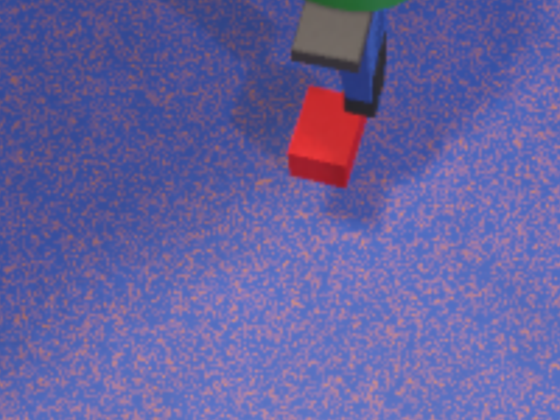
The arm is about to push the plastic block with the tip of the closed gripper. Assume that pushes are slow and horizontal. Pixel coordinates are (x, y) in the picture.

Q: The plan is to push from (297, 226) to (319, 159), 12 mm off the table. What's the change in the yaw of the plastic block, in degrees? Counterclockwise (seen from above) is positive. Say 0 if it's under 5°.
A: 0
